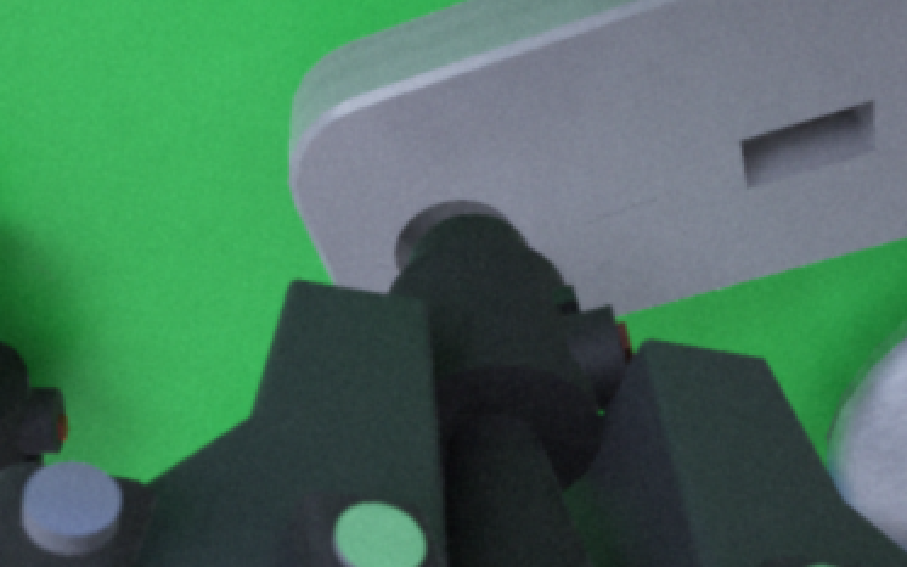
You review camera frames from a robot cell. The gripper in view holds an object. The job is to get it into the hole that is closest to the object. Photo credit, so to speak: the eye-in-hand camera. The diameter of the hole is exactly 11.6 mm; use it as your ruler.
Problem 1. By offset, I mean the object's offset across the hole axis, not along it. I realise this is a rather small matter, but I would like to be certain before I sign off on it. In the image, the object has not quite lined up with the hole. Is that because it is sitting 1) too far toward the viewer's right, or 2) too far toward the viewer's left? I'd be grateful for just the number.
1
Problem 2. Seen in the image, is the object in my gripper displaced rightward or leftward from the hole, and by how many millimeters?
Rightward, 1 mm
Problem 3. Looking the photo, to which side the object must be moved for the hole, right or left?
Left
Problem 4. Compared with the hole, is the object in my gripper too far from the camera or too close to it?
It's too close to the camera.
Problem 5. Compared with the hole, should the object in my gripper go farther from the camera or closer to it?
It should go farther from the camera.
